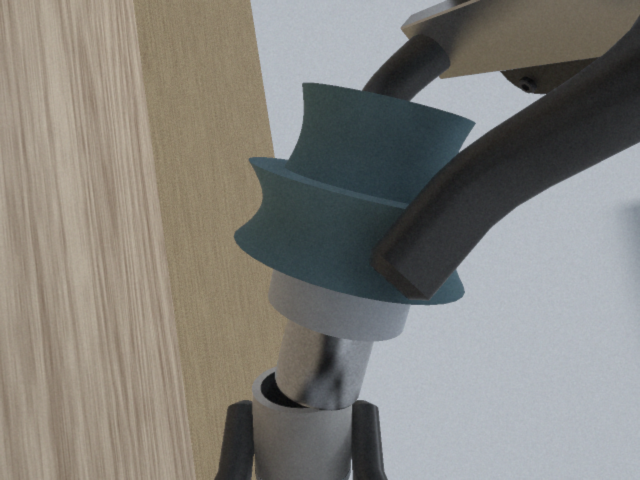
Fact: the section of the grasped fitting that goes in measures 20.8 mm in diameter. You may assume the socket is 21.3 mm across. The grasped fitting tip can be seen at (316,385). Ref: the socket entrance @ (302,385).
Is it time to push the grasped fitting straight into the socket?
No. Swing the grasped fitting's tail end 13 degrees left, pivoting on its tip. Shift the grasped fitting 0.004 m left and 0.007 m to the far side. Then slide it straight in.
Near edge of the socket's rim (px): (301,408)
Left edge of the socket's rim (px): (260,385)
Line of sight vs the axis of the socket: 61 degrees
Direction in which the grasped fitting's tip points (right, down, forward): [-0.22, 0.95, 0.23]
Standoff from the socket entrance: 0.004 m
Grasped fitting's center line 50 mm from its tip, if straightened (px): (315,175)
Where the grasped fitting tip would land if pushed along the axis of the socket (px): (316,399)
